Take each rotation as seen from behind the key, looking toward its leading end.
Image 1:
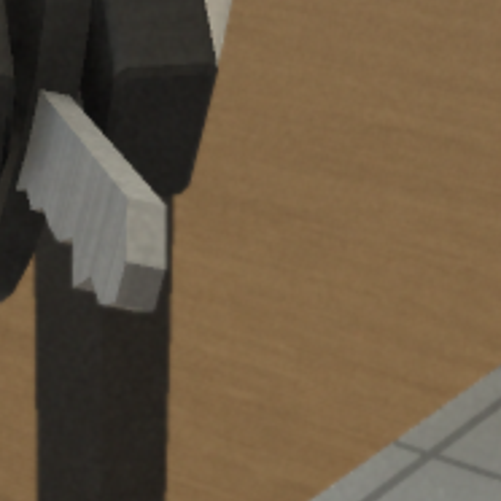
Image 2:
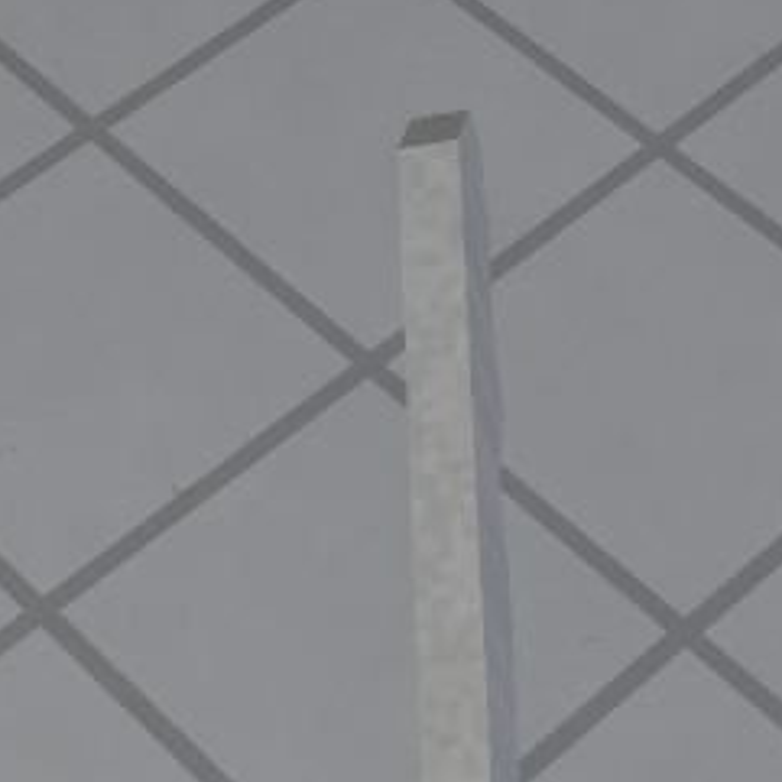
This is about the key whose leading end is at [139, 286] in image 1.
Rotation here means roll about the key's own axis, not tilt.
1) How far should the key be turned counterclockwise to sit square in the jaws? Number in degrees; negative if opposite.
-15
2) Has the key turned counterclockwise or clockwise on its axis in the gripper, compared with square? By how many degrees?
15° counterclockwise
